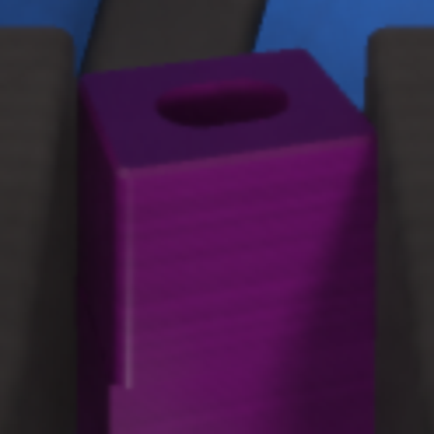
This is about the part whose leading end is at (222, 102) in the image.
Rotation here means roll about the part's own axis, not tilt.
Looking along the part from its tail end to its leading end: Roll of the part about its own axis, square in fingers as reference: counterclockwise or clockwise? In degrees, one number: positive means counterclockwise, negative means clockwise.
-17
